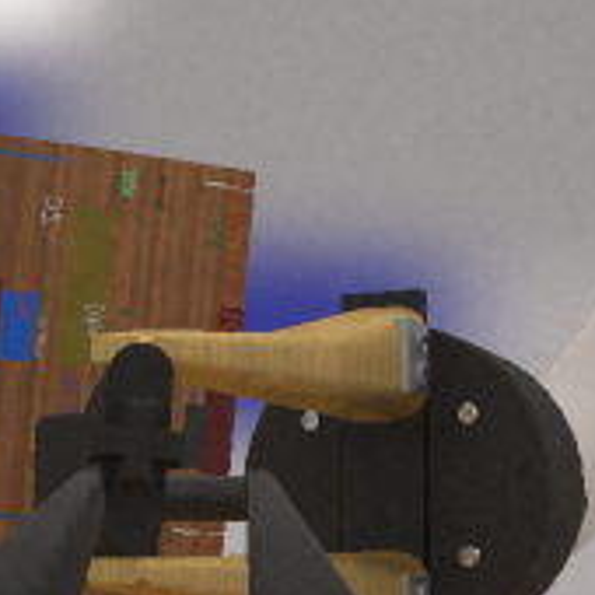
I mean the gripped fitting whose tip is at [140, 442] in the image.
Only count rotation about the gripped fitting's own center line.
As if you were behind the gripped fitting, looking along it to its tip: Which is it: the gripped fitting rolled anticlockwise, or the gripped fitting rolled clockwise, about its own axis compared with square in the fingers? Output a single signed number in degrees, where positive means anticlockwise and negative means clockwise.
+4
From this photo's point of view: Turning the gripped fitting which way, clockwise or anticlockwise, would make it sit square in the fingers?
Anticlockwise
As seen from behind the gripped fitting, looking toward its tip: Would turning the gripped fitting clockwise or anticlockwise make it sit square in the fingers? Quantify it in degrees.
Clockwise, 4 degrees
